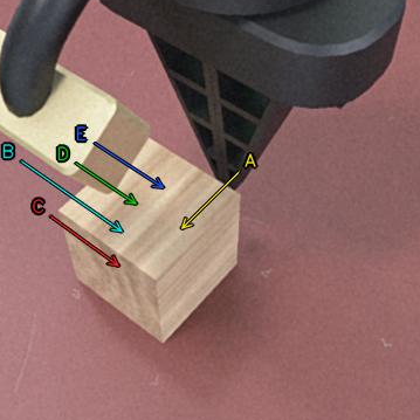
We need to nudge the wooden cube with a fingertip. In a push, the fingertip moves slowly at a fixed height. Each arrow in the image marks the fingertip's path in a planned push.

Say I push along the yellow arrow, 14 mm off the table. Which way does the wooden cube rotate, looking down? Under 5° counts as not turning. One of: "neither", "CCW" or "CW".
neither
